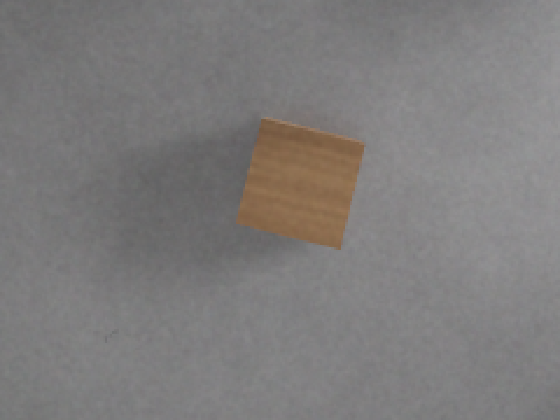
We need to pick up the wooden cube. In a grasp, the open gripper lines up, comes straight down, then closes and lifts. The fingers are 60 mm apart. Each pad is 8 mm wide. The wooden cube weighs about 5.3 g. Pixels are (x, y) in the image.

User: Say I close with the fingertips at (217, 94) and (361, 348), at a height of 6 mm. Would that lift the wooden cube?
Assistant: No.
